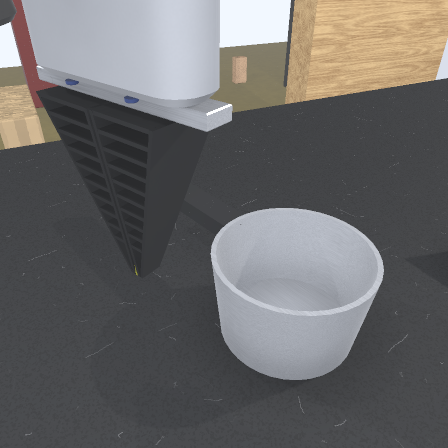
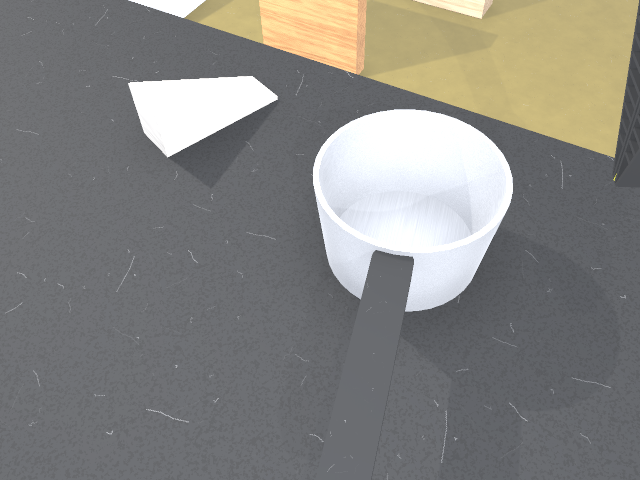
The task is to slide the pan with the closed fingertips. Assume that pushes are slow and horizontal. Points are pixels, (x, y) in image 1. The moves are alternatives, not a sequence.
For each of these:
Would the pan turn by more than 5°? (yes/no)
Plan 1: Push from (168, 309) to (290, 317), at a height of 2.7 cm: yes
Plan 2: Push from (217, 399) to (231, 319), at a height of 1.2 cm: yes
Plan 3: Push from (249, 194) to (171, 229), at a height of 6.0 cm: yes
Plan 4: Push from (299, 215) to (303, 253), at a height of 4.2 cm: yes
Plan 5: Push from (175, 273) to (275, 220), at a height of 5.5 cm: yes
